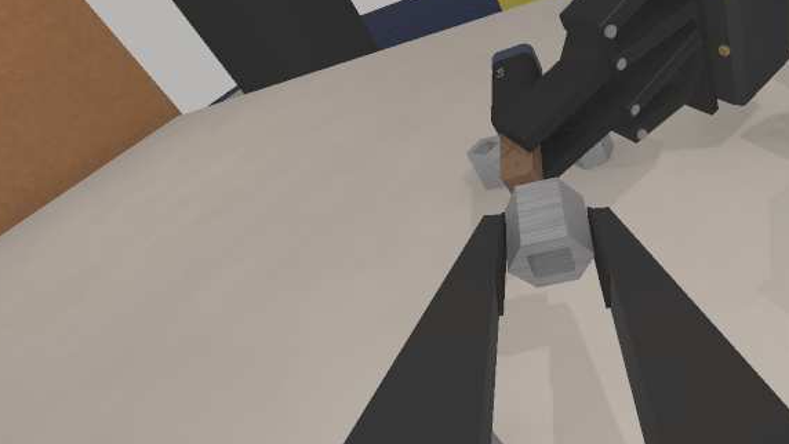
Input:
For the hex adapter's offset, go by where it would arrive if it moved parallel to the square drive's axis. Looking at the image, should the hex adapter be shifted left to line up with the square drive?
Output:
Yes
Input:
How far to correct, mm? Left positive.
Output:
6.8 mm
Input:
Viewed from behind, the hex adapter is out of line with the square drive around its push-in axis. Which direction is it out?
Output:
Clockwise
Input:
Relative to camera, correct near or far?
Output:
Far
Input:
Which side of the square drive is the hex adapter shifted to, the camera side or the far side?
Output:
The camera side, 3.5 mm.
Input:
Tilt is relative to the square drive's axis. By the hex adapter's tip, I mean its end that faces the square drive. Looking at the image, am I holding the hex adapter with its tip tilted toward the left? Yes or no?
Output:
Yes
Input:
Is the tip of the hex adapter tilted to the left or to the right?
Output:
The tip is tilted to the left.
